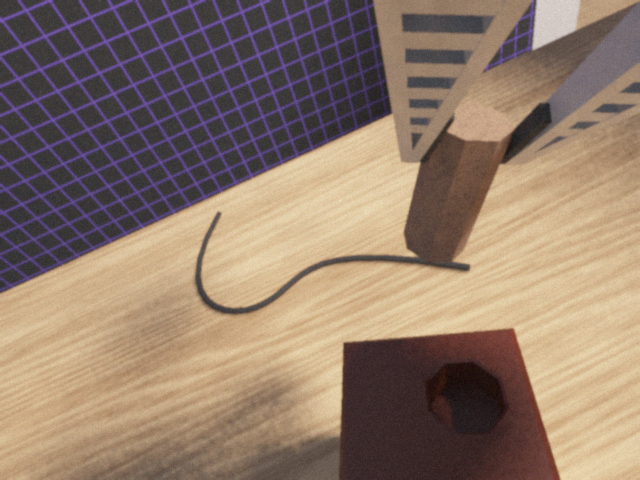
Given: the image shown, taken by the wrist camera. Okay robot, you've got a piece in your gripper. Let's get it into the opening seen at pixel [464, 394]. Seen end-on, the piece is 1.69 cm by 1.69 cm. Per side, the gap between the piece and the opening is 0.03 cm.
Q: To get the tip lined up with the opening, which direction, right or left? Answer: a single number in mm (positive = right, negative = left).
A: +4.2
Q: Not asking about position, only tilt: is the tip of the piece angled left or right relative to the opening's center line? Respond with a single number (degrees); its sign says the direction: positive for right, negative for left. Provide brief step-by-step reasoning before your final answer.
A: Tip at (433, 240)
30 mm back along its center line: (460, 155)
If it were straight, that would be at (423, 159)
The difference has a component of 37.8 px right
At about 4.3 px/mm, that's 37.8 / 4.3 = 8.8 mm
Its top leans asin(8.8 / 30) = 17° that way, so its tip points left
So: -17
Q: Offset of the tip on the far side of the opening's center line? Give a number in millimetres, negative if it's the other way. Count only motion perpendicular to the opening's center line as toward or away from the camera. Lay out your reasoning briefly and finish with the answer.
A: Tip at (433, 240), opening at (464, 394)
Gap along the axis ≈ 13.0 mm
Pushed straight in, it lands at (436, 268)
Its miss has a component of 125.3 px away from the camera
Scale that way ≈ 3.1 px/mm
Offset = 125.3 / 3.1 = 40.4 mm
So: +40.4
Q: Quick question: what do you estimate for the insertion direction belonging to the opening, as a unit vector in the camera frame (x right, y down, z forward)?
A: [0.27, 0.68, 0.68]
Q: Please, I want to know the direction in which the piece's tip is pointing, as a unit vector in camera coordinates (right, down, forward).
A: [-0.02, 0.70, 0.72]
